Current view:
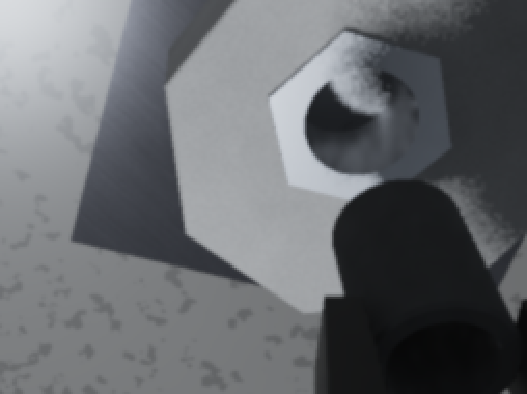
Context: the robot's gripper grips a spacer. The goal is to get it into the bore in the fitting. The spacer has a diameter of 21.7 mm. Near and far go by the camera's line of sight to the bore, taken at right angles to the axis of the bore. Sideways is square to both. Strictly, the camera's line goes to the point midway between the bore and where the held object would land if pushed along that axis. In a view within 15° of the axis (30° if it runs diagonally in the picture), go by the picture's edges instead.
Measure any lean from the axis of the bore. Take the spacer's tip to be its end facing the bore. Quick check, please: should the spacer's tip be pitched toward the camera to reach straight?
No

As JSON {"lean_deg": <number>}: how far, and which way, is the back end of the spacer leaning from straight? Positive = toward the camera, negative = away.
{"lean_deg": -4.9}

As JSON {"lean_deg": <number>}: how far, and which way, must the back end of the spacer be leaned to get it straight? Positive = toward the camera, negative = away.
{"lean_deg": 4.9}

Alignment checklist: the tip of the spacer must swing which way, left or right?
left

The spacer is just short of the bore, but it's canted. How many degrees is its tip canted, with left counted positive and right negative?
-2.9°

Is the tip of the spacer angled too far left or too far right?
Too far right

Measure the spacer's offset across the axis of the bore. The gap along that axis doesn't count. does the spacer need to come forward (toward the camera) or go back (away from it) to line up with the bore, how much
forward, 8.9 mm
